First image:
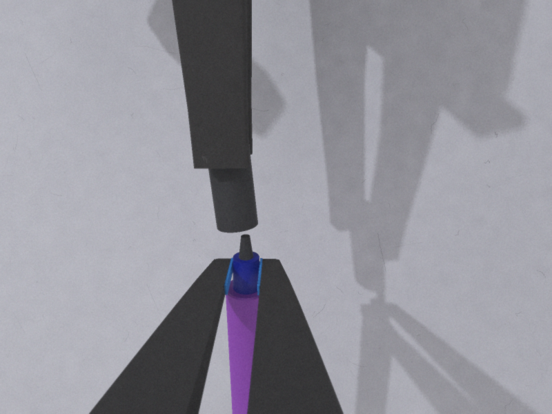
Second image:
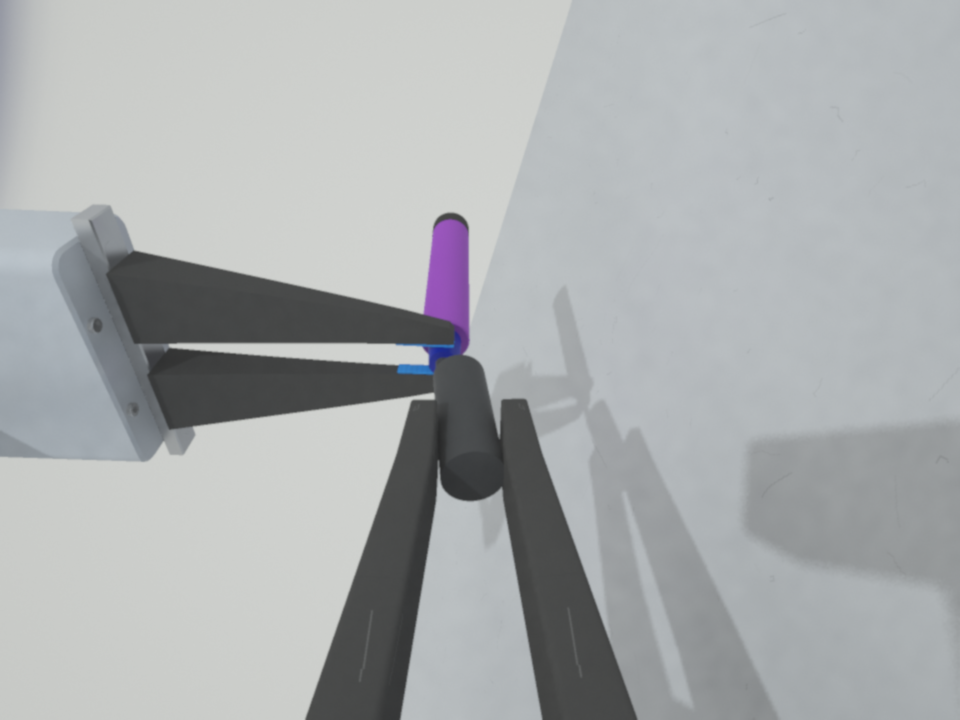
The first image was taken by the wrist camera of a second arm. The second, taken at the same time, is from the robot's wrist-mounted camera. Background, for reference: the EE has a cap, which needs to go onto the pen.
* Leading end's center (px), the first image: (237, 226)

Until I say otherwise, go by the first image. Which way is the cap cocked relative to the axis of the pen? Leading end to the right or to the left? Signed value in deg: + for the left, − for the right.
-5
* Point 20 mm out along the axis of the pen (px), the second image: (440, 423)

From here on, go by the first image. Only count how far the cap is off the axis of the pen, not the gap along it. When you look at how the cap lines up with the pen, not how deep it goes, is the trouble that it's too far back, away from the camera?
Yes
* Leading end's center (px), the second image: (459, 376)
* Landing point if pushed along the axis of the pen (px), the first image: (237, 230)
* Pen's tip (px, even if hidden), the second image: (442, 380)
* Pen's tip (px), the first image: (245, 236)
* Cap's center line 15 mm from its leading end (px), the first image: (233, 189)
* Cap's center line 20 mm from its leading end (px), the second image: (464, 413)
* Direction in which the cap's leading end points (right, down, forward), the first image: [0.10, 0.96, 0.24]

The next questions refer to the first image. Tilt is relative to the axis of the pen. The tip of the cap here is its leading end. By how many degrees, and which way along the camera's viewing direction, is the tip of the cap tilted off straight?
6° toward the camera

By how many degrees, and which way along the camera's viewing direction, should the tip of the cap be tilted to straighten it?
6° away from the camera
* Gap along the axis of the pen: 1.9 mm
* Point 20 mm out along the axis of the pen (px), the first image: (243, 186)
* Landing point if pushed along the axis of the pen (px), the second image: (459, 372)
